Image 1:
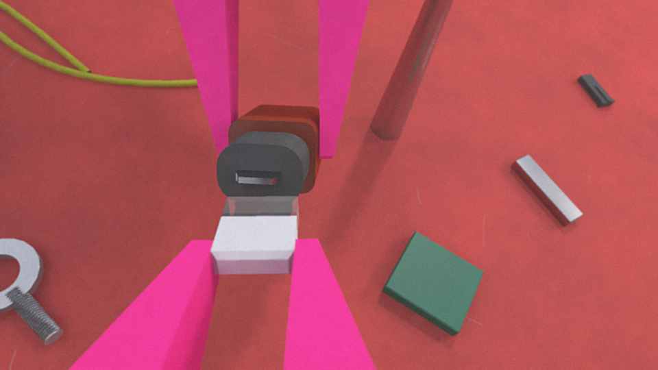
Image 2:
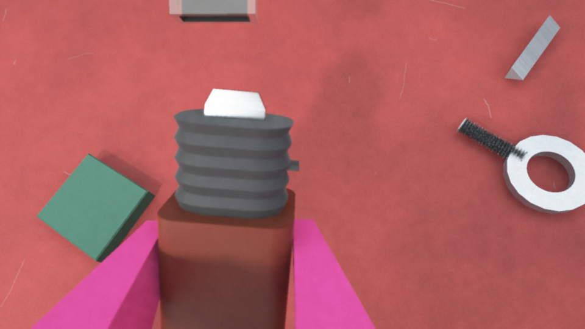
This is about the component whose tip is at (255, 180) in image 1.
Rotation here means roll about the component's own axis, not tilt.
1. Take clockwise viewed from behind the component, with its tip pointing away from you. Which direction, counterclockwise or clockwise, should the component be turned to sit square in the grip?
clockwise
